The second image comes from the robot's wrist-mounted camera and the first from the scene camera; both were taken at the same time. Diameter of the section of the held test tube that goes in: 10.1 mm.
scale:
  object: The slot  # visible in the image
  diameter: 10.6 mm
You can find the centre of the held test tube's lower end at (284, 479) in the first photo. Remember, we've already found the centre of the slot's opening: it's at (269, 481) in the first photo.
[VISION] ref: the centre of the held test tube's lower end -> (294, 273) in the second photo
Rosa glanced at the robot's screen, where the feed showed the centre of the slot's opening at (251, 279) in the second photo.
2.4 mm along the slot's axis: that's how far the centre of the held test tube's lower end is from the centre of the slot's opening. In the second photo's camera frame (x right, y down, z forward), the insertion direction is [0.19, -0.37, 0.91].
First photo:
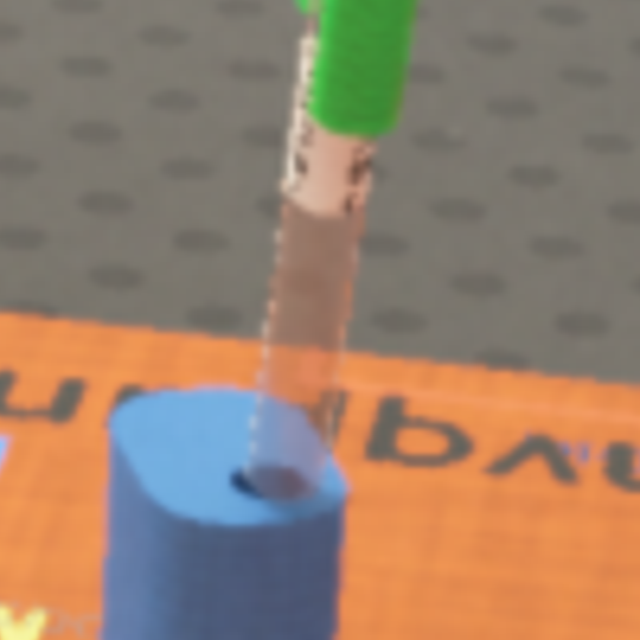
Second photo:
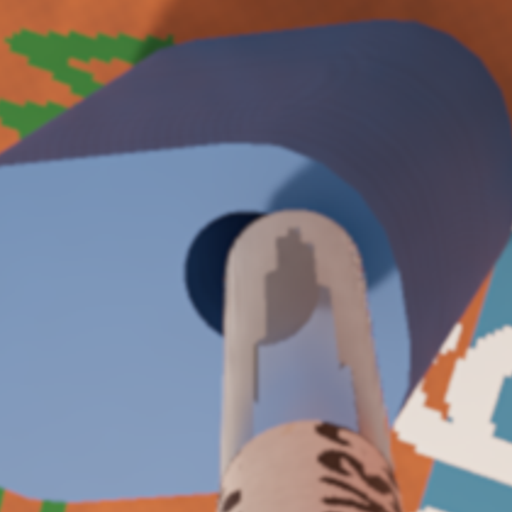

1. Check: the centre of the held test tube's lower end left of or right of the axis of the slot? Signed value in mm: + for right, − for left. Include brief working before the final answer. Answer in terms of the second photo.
Tip at (294, 273), slot at (251, 279)
Gap along the axis ≈ 2.4 mm
Pushed straight in, it lands at (302, 265)
Its miss has a component of 51.3 px right
Scale that way ≈ 12.93 px/mm
Offset = 51.3 / 12.93 = 4.0 mm
Final answer: 4.0

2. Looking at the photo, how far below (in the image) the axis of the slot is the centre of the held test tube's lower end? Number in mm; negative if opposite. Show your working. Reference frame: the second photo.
Tip at (294, 273), slot at (251, 279)
Gap along the axis ≈ 2.4 mm
Pushed straight in, it lands at (302, 265)
Its miss has a component of 16.9 px up in the image
Scale that way ≈ 12.85 px/mm
Offset = 16.9 / 12.85 = 1.3 mm
Final answer: -1.3

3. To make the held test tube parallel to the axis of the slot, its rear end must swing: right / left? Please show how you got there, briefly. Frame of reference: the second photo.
Tip at (294, 273)
30 mm back along its center line: (302, 403)
If it were straight, that would be at (176, 406)
The difference has a component of 122.5 px right
At about 15.47 px/mm, that's 122.5 / 15.47 = 7.9 mm
Its rear end leans asin(7.9 / 30) = 15° that way, so its tip points left
Final answer: left
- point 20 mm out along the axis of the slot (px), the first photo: (278, 343)
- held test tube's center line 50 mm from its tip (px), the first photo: (327, 177)
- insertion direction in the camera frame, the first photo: [-0.06, 0.83, 0.56]
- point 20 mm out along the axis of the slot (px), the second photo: (174, 361)
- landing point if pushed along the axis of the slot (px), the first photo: (283, 495)

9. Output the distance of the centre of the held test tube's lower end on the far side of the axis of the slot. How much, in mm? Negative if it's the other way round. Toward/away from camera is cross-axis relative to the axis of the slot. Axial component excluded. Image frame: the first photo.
-3.7

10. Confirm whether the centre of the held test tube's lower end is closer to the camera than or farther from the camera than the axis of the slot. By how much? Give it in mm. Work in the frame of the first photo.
closer, 3.7 mm
